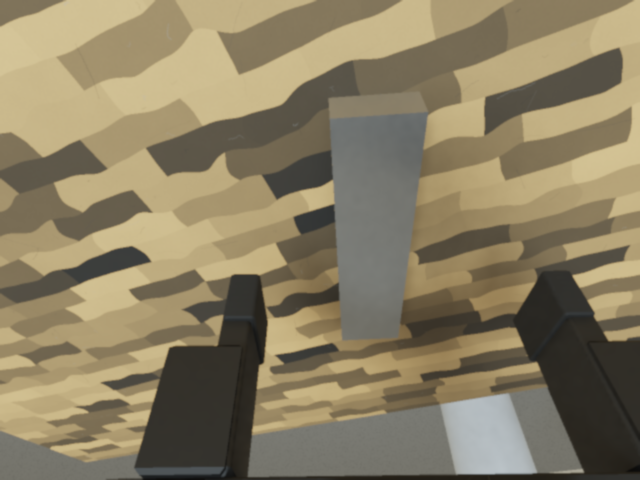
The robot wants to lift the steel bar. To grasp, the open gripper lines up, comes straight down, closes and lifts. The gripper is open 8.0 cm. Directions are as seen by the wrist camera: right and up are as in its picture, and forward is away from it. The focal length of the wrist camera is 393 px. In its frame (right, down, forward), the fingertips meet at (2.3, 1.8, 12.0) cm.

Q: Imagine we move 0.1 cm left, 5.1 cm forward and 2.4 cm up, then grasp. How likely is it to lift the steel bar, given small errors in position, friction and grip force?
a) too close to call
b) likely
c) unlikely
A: b
